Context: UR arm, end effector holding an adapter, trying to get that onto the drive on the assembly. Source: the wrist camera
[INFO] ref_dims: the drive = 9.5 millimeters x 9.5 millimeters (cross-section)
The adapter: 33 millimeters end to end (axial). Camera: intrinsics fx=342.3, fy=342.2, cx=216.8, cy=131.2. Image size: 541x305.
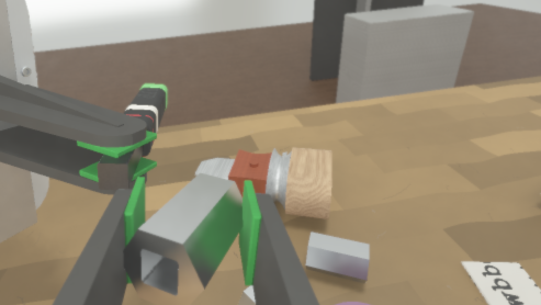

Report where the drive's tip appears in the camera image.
[112, 177]
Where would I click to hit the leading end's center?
[215, 204]
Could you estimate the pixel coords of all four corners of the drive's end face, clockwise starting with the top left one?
[96, 163], [127, 164], [128, 190], [98, 189]
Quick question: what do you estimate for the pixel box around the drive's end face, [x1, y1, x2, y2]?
[96, 163, 128, 190]
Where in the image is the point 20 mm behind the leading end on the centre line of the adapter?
[186, 240]
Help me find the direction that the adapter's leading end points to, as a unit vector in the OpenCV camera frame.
[0.39, -0.28, 0.88]
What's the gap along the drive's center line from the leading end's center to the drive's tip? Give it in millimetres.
5.5 mm
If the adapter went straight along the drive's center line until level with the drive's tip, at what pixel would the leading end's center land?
[215, 195]
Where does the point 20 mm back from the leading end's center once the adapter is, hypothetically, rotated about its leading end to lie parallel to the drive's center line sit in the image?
[218, 246]
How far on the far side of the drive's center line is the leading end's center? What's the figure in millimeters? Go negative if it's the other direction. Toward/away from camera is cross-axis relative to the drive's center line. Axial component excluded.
0.0
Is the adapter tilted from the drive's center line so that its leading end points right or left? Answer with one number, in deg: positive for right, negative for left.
25
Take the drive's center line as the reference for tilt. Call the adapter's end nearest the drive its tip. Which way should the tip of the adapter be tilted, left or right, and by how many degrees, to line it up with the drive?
Left, 25 degrees
